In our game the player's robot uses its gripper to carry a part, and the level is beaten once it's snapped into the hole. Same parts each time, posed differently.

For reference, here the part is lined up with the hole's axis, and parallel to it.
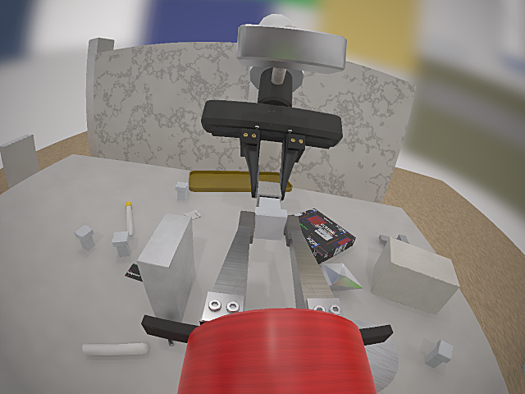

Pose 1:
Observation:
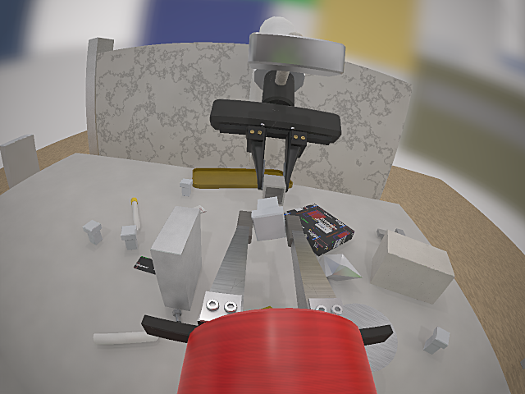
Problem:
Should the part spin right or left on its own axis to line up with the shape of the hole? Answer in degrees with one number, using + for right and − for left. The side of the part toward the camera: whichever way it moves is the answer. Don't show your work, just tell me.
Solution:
16.2

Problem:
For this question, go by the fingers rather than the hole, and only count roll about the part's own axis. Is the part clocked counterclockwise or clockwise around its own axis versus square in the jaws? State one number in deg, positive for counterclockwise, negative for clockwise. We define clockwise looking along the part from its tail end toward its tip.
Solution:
16.2

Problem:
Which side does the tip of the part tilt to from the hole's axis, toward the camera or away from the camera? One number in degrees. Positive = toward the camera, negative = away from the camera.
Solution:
-0.2
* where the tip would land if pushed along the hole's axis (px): (268, 195)

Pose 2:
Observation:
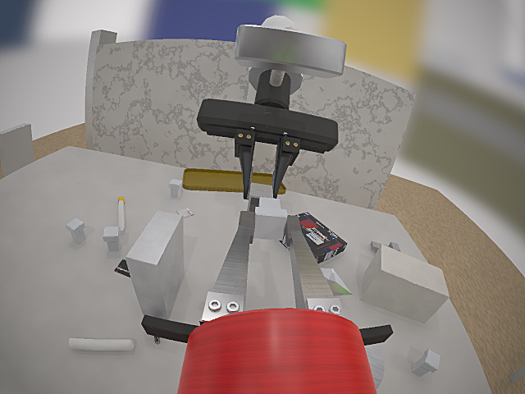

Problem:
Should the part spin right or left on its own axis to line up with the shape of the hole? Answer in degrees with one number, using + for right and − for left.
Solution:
3.1

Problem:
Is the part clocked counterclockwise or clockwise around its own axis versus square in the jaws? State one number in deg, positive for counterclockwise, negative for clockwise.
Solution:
0.0

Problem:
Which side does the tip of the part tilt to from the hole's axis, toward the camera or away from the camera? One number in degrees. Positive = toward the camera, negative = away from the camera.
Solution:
0.0
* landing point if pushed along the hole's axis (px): (268, 206)

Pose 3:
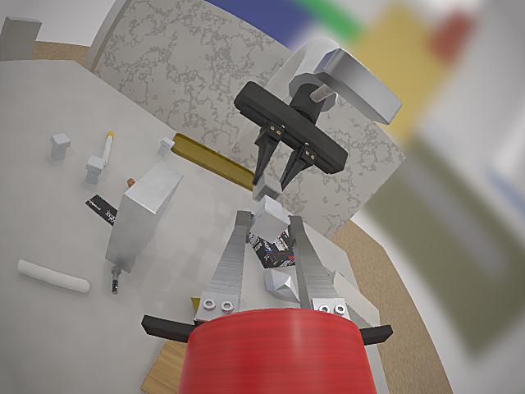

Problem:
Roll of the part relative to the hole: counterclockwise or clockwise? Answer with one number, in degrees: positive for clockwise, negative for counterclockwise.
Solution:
0.0

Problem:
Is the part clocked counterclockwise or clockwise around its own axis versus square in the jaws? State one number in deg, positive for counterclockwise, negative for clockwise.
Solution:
-28.3

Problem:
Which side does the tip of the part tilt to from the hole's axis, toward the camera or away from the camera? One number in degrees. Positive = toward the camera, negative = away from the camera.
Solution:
-0.3
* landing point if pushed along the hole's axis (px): (267, 196)

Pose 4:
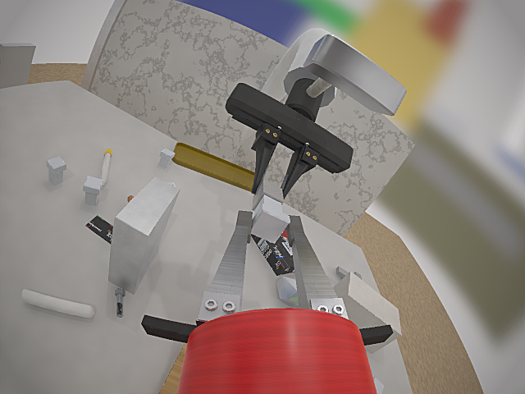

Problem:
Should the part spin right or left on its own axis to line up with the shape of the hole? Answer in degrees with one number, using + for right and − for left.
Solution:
0.0

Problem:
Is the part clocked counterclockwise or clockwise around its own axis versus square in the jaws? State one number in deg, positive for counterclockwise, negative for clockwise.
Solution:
-22.4

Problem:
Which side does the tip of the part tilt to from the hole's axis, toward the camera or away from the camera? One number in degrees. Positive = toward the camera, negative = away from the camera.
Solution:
0.2
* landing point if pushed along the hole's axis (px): (267, 205)

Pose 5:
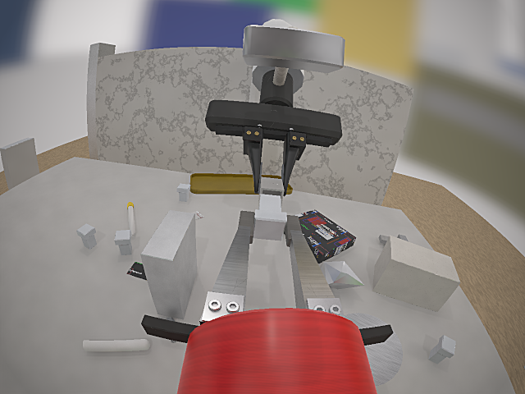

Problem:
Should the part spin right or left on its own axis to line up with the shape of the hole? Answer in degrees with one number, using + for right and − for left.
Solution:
0.0

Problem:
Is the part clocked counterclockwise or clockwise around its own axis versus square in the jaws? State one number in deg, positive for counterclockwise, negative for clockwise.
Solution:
0.1

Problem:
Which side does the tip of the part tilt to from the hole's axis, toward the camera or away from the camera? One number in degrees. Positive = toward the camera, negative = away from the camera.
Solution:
13.8
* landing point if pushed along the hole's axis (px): (269, 197)
